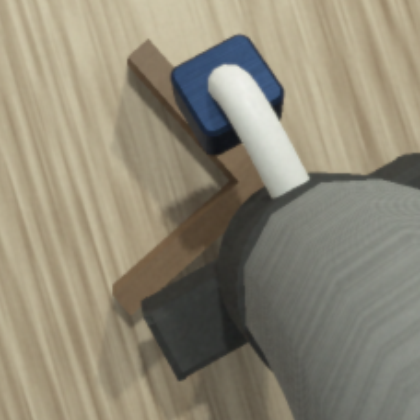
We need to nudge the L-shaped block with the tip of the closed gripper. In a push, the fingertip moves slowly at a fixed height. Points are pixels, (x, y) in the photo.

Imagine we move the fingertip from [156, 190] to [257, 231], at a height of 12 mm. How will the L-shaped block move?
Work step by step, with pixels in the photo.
In the photo, it goes mostly right.
The center of mass is at [191, 179].
The push's line passes below the center of mass.
Pushing right, below the center of mass, turns it counterclockwise.
Answer: It slides, and turns counterclockwise by about 20° (seen from above).
